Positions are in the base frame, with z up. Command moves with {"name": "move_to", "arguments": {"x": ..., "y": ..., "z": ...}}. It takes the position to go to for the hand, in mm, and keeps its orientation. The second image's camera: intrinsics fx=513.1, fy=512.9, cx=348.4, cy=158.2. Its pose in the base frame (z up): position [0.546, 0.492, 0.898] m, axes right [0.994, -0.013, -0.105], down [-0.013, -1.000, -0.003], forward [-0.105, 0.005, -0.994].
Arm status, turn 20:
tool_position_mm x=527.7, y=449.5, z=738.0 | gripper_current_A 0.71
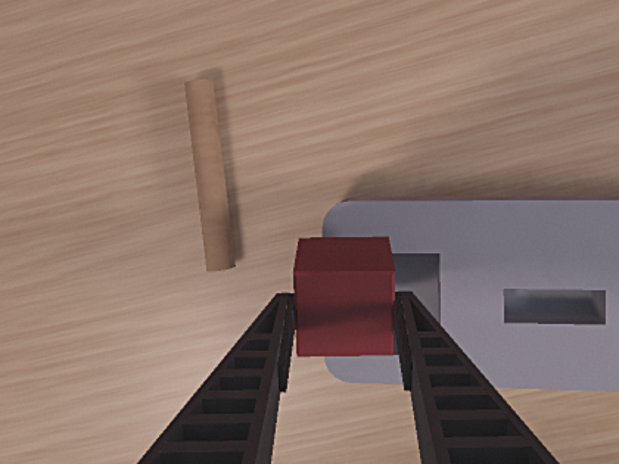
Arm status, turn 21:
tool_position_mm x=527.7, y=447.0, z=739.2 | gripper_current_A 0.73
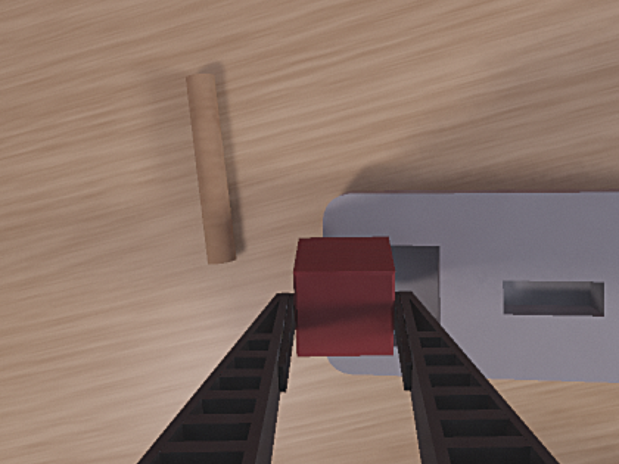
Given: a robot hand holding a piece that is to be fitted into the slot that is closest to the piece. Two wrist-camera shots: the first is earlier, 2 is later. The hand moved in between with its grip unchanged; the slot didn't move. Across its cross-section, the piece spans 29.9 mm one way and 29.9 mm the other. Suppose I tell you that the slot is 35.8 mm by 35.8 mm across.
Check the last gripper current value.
0.73 A

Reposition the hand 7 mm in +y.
{"name": "move_to", "arguments": {"x": 527.7, "y": 454.0, "z": 739.2}}

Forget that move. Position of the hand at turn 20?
x=527.7, y=449.5, z=738.0
